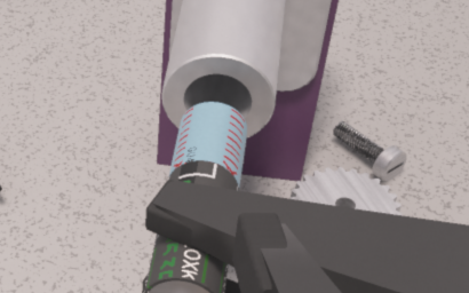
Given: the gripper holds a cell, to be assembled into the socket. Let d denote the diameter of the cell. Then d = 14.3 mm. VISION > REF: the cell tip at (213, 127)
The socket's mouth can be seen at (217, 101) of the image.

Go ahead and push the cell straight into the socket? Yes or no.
Yes. It's lined up and straight, so push it straight in.
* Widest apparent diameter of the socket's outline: 68 px
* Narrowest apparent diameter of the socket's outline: 53 px
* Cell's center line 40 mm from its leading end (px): (189, 264)
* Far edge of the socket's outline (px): (213, 126)
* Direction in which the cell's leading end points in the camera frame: [0.23, -0.71, 0.67]
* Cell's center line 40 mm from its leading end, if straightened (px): (191, 265)
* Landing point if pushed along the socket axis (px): (217, 101)
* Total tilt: 1°
